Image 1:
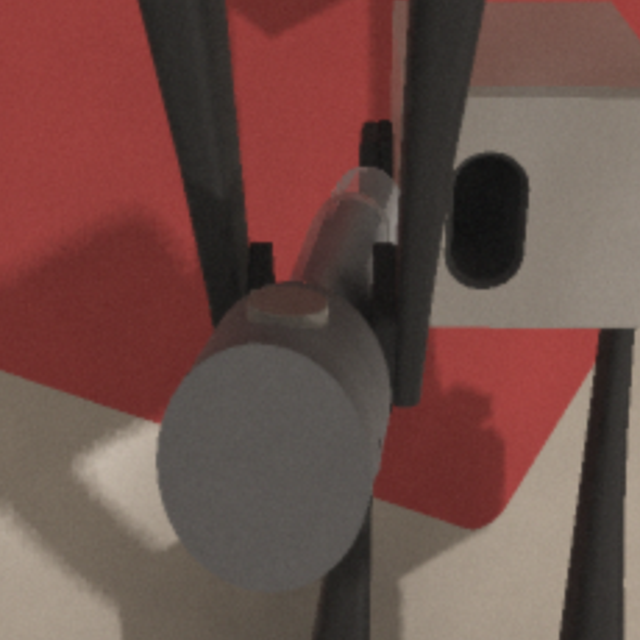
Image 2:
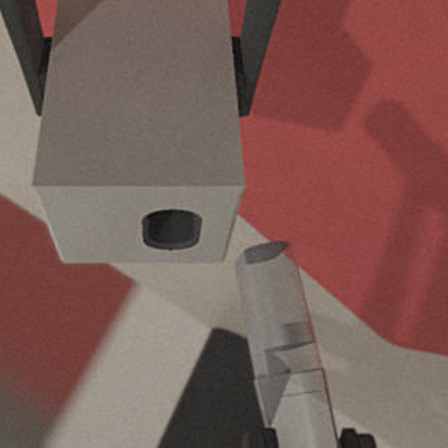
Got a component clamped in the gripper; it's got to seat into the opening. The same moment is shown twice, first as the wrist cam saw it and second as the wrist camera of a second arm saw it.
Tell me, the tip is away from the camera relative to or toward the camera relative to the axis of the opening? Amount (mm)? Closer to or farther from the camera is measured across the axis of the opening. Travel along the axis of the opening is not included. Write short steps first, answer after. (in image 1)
Image 1: tip at (364, 231), opening at (486, 222)
Image 2: tip at (261, 253), opening at (171, 231)
Let g be the gap along the axis, d the offset away from image 1's camera, and s the offset to the right in image 1
s ≈ -16.3 mm
In image 1 it looks -2.5 mm out along the axis: 0.42 g + 0.9 d + 0.11 s = -2.5
In image 2 it looks 4.2 mm out along the axis: 0.93 g - 0.36 d + 0.04 s = 4.2
Solving: g = 4.2 mm, d = -2.7 mm
Answer: Toward, 2.7 mm
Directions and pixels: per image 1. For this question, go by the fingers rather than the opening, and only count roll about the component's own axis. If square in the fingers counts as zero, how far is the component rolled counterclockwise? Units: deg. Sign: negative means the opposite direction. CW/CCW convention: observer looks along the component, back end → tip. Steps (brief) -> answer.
Across its tip, its midline runs from (333, 227) to (396, 234)
Square in the fingers, that would run from (333, 229) to (396, 232)
So it's rolled about 4° clockwise
Answer: -4
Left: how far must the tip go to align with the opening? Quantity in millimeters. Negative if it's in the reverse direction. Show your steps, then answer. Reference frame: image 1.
Tip at (364, 231), opening at (486, 222)
Gap along the axis ≈ 4.1 mm
Pushed straight in, it lands at (364, 218)
Its miss has a component of 120.1 px left
Scale that way ≈ 7.36 px/mm
Offset = 120.1 / 7.36 = 16.3 mm
Answer: -16.3
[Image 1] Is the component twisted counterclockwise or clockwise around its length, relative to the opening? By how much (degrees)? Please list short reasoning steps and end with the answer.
Across its tip, its midline runs from (333, 227) to (396, 234)
Matched to the opening, that would run from (333, 229) to (396, 233)
So it's rolled about 3° clockwise
Answer: Clockwise, 3 deg
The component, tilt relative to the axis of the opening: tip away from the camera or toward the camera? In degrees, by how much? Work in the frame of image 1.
Away, 8 deg
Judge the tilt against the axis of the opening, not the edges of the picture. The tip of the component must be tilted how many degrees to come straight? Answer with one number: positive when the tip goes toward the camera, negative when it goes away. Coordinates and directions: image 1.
+8°
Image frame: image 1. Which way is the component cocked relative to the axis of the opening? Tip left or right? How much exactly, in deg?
Right, 7 deg
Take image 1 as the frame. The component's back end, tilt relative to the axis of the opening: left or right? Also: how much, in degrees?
Left, 7 deg
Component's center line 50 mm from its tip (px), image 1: (295, 394)
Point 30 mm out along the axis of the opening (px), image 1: (511, 331)
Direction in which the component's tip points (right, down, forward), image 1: [0.13, -0.37, 0.92]
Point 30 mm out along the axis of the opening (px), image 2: (174, 413)
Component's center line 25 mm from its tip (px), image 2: (295, 406)
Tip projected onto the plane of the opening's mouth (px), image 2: (259, 232)
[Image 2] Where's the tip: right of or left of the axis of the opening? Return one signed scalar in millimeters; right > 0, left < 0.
+16.4
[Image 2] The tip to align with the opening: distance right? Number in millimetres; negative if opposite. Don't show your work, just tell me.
-16.4
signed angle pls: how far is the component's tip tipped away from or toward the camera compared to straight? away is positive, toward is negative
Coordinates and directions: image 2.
-7°
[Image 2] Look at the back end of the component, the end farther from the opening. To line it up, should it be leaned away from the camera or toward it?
Toward it
